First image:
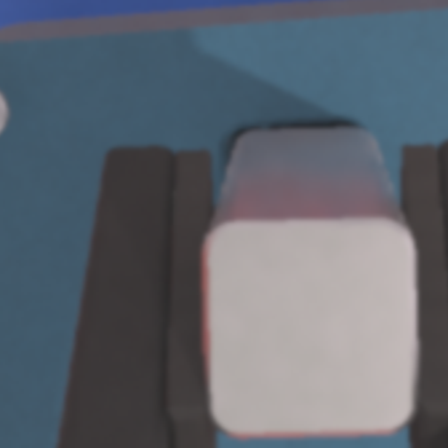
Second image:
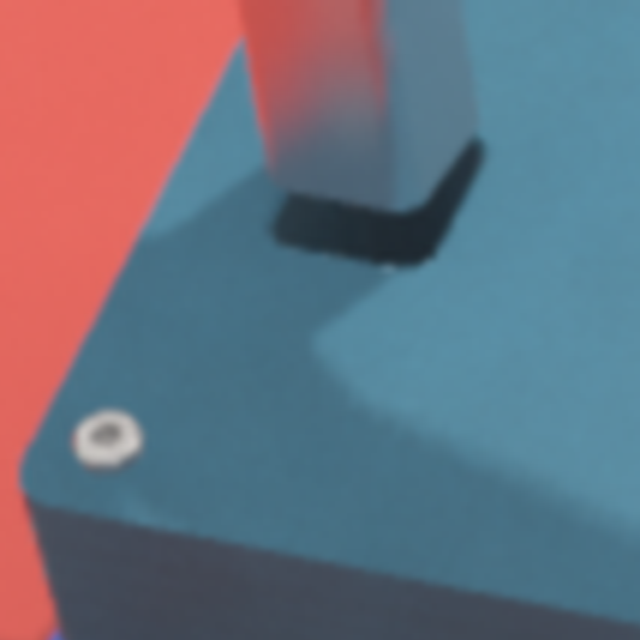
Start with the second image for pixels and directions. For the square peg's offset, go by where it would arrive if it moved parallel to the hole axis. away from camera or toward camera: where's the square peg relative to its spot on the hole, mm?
away from camera, 0.9 mm
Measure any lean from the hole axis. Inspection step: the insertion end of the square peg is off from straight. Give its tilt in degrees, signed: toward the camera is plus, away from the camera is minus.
9°
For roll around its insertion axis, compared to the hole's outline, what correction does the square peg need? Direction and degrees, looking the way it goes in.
Counterclockwise 3°
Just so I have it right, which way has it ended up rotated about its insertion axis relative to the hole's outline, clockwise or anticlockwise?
Clockwise
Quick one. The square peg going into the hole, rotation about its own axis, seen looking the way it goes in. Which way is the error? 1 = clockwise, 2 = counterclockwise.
1
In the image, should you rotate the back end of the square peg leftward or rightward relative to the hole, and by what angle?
Leftward, 2°
